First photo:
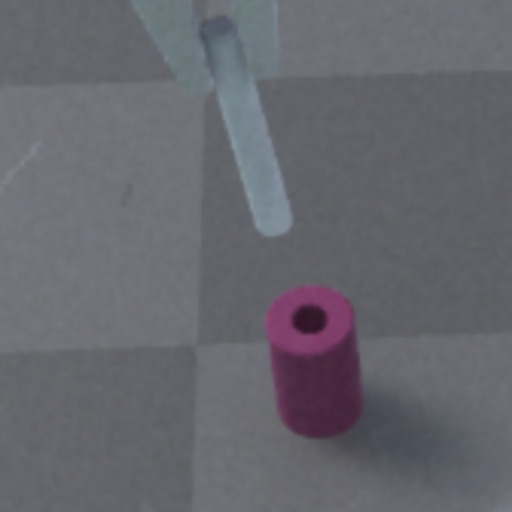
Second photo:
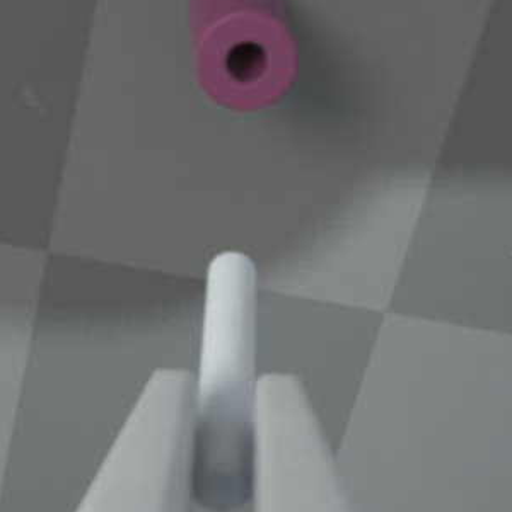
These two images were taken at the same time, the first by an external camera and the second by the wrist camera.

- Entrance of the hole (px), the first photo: (310, 318)
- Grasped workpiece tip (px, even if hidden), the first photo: (275, 225)
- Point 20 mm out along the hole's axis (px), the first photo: (297, 217)
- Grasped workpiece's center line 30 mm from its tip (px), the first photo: (224, 51)
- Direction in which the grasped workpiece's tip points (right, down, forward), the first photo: [0.07, 0.57, 0.82]
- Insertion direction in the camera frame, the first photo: [-0.03, 0.58, 0.82]
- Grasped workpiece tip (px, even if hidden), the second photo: (232, 270)
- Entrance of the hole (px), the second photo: (247, 63)
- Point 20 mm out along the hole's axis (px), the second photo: (265, 132)
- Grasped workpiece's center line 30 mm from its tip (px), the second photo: (223, 459)
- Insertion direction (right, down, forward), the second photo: [-0.10, -0.49, 0.87]
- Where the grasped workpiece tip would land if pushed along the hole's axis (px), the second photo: (211, 142)
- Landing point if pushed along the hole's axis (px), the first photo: (296, 382)

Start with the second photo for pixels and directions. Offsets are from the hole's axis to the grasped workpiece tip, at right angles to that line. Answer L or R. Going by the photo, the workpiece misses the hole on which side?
L

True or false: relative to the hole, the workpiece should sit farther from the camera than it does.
False

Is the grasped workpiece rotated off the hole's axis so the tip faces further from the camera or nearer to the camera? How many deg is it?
Further, 2 degrees

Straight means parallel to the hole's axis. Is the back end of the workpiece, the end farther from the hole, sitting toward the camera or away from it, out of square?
Toward the camera

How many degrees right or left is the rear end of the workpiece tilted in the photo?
5° left.

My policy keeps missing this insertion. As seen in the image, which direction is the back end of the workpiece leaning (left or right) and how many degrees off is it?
Left, 5 degrees

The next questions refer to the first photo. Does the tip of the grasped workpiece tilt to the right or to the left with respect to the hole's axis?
Right

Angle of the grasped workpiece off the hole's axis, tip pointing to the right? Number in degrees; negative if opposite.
6
